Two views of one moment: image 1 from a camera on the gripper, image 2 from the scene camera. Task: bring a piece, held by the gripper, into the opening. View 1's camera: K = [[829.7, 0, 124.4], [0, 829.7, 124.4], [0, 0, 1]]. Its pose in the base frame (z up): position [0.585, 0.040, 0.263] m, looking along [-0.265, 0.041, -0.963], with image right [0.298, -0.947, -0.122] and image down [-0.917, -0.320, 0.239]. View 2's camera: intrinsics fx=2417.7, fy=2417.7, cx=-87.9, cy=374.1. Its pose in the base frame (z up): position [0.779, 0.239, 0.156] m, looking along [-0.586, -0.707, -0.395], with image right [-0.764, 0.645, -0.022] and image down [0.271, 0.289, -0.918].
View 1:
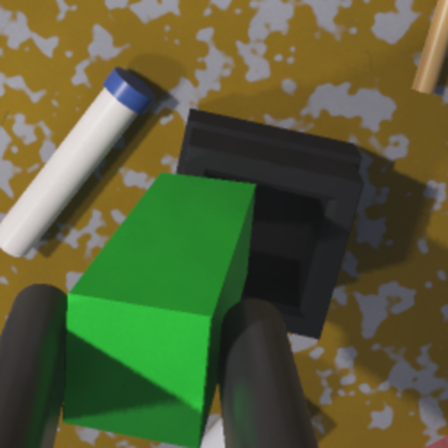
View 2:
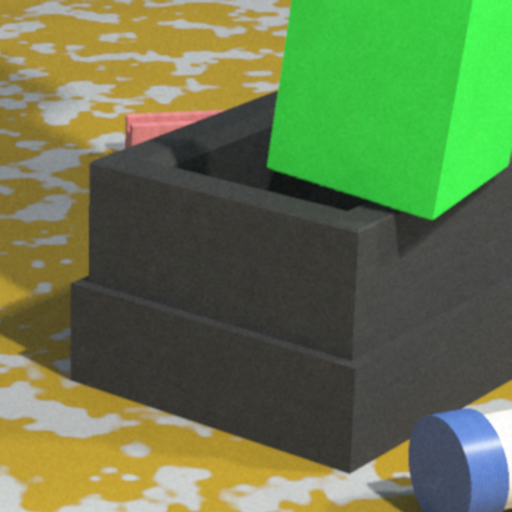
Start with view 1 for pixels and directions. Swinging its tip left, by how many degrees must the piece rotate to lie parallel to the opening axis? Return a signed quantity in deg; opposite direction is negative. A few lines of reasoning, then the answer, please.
Tip at (204, 223)
50 mm back along its center line: (171, 293)
If it were straight, that would be at (197, 300)
The difference has a component of 26.2 px left
At about 4.41 px/mm, that's 26.2 / 4.41 = 5.9 mm
Its rear end leans asin(5.9 / 50) = 7° that way, so its tip points right
=> 7
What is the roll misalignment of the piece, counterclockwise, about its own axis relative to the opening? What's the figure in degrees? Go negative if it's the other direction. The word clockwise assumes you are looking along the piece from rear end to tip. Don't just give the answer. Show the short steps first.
Across its tip, its midline runs from (157, 216) to (251, 229)
Matched to the opening, that would run from (158, 210) to (250, 235)
So it's rolled about 8° counterclockwise
=> 8
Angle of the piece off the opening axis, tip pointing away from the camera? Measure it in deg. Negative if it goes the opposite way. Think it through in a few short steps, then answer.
Tip at (204, 223)
50 mm back along its center line: (171, 293)
If it were straight, that would be at (197, 300)
The difference has a component of 6.3 px toward the camera
At about 4.06 px/mm, that's 6.3 / 4.06 = 1.6 mm
Its rear end leans asin(1.6 / 50) = 2° that way, so its tip points away from the camera
=> 2
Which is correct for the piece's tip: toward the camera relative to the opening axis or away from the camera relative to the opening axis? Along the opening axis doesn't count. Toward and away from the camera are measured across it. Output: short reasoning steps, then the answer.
View 1: tip at (204, 223), opening at (255, 244)
View 2: tip at (388, 168), opening at (313, 154)
Let g be the gap along the axis, d the offset away from view 1's camera, and s the offset to the right in view 1
s ≈ -14.7 mm
In view 1 it looks -6.9 mm out along the axis: 0.37 g + 0.92 d + 0.07 s = -6.9
In view 2 it looks -1.8 mm out along the axis: 0.95 g + 0.29 d + 0.11 s = -1.8
Solving: g = 2.0 mm, d = -7.2 mm
=> Toward
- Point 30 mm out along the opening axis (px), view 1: (259, 289)
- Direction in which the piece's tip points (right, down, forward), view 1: [0.24, -0.21, 0.95]
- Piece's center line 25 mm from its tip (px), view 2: (415, 9)
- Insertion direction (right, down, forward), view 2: [0.02, 0.92, 0.40]
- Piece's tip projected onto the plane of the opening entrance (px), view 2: (387, 180)
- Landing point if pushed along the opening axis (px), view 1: (204, 220)
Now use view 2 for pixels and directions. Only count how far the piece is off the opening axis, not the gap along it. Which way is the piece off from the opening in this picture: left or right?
right
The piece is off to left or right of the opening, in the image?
Right
